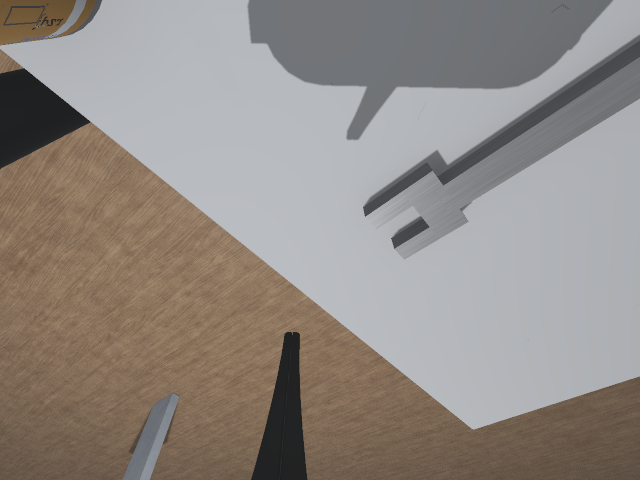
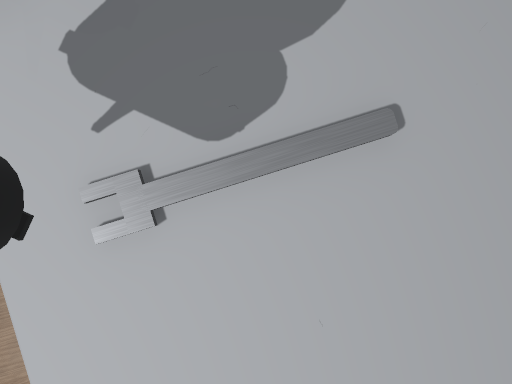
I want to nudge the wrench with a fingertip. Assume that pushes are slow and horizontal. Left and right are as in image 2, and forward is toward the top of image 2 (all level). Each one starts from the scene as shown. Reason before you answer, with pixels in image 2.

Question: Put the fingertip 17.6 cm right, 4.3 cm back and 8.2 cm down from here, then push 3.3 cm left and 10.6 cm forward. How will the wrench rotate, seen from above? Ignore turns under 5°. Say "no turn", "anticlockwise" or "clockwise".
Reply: Center of mass: (227, 172)
Path: (264, 239) to (219, 97)
Looking along the push, its line passes 1.1 cm right of the center of mass.
Pushing on the right turns it counterclockwise.
Answer: anticlockwise

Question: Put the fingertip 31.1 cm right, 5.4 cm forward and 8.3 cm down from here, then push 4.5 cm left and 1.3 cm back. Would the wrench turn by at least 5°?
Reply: Center of mass: (227, 172)
Path: (445, 109) to (384, 127)
The line of the push goes through the center of mass.
That leaves almost no lever to turn it.
Answer: No

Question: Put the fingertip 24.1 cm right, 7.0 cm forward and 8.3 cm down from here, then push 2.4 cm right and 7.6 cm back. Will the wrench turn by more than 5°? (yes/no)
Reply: Center of mass: (227, 172)
Path: (351, 88) to (383, 190)
Looking along the push, its line passes 10.7 cm left of the center of mass.
Pushing on the left turns it clockwise.
Answer: yes

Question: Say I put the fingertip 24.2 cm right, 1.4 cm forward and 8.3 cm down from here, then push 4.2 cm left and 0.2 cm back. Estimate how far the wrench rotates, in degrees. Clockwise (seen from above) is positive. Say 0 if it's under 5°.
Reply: Center of mass: (227, 172)
Path: (351, 162) to (295, 166)
Looking along the push, its line passes 0.2 cm right of the center of mass.
That leaves almost no lever to turn it.
Answer: 0
